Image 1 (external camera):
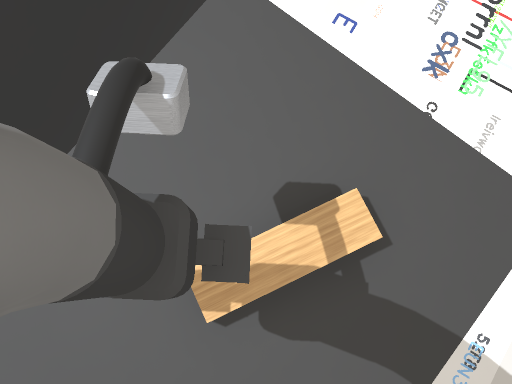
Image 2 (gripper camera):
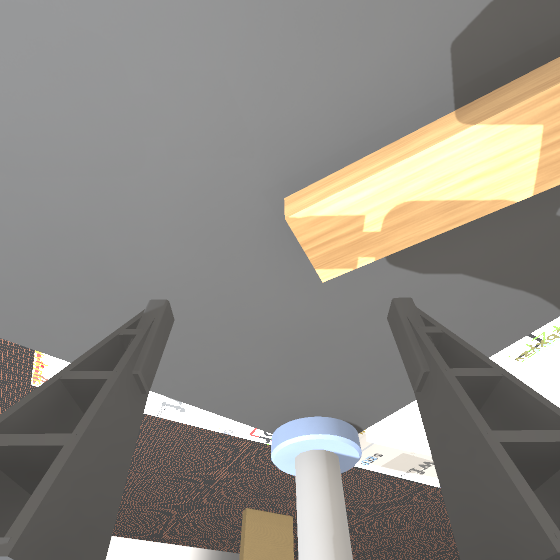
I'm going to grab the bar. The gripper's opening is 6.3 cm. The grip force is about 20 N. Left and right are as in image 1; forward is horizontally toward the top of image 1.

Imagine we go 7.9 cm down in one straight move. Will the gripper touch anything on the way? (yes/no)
yes
